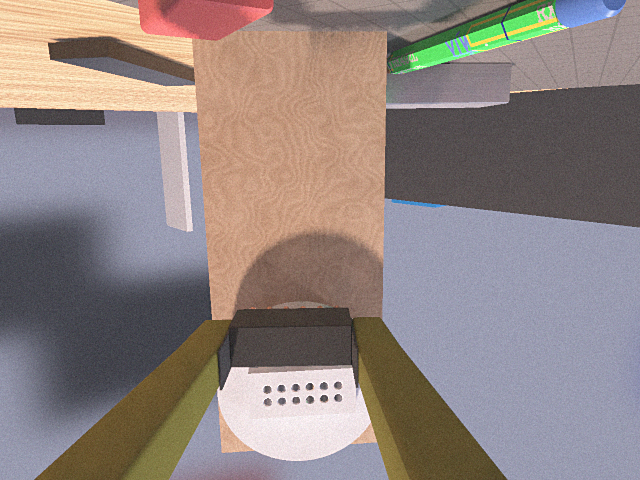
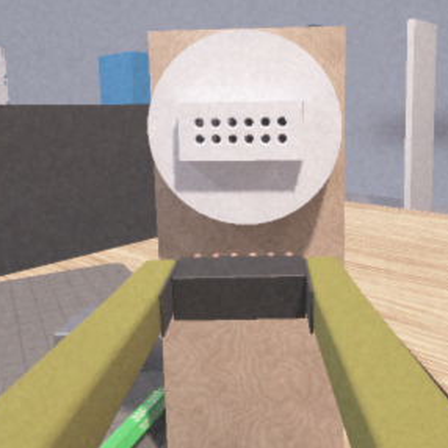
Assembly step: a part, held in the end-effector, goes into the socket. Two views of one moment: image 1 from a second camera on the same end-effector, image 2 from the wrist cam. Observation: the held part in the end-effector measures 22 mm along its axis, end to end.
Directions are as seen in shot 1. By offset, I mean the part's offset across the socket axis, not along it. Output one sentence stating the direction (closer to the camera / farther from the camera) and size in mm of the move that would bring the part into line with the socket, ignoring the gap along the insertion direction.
Move it 37 mm farther from the camera.
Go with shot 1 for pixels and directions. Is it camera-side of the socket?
Yes.
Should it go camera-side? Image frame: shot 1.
No.
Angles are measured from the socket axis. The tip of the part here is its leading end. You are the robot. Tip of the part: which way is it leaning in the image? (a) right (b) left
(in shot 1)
a
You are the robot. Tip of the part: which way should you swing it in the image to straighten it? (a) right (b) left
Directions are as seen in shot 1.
b
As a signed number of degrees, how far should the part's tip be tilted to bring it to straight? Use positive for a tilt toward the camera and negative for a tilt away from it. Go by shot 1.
+3°
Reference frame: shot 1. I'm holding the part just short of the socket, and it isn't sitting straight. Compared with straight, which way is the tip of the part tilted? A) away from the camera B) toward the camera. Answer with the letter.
A
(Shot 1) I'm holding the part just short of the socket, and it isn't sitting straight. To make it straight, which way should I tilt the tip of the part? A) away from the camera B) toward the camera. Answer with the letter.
B
